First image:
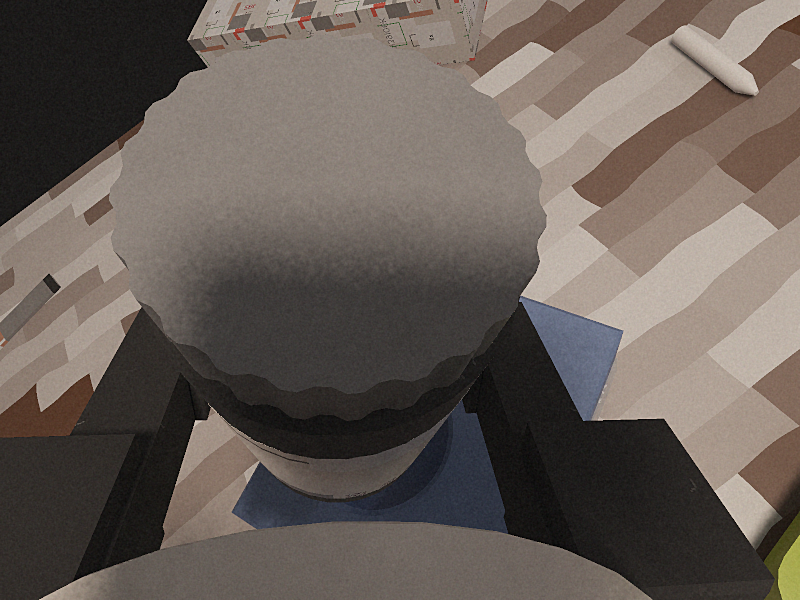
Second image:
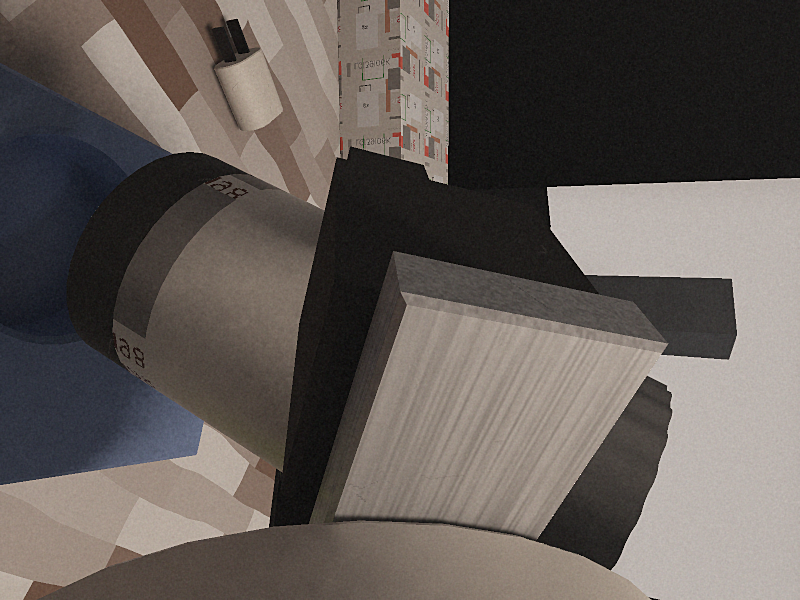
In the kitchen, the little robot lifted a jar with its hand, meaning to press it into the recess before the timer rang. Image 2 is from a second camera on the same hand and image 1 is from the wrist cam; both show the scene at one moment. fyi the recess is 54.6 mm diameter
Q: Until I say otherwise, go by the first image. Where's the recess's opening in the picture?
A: (373, 429)
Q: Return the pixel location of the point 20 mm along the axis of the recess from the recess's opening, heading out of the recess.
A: (356, 417)
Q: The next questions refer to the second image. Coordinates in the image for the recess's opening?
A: (69, 238)
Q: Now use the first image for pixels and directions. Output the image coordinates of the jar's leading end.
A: (340, 410)
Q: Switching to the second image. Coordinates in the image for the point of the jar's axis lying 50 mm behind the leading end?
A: (333, 350)
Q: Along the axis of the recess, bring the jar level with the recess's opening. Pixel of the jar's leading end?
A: (64, 241)
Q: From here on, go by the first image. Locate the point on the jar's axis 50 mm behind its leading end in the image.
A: (339, 356)
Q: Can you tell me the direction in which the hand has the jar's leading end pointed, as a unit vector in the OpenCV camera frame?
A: [-0.10, 0.42, 0.90]
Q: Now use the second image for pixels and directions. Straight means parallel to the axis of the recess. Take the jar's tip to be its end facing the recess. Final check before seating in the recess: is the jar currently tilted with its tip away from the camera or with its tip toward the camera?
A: It is tilted with its tip 7° toward the camera.
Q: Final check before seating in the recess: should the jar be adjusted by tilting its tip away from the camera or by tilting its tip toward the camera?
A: It should be adjusted by tilting its tip 7° away from the camera.
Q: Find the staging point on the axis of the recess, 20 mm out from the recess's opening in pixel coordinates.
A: (120, 245)
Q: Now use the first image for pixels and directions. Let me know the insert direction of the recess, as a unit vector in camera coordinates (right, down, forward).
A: [0.25, 0.42, 0.88]
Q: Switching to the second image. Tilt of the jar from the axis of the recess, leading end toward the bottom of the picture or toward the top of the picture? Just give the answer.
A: up
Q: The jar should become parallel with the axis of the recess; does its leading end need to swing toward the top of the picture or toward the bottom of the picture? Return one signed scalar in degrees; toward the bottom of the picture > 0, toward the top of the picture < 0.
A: 19
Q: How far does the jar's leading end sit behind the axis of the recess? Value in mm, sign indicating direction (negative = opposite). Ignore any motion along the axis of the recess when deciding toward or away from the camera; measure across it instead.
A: -1.2
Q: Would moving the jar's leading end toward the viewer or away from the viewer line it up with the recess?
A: away
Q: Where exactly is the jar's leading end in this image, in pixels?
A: (163, 254)
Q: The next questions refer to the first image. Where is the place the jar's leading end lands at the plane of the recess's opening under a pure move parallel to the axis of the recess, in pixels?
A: (375, 433)
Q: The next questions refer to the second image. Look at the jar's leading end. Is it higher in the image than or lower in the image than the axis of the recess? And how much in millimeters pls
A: lower, 1.0 mm
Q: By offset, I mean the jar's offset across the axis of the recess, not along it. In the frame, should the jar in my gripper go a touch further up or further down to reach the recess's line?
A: up
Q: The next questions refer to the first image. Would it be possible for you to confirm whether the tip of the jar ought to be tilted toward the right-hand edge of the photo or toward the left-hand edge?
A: It ought to be tilted toward the right-hand edge.
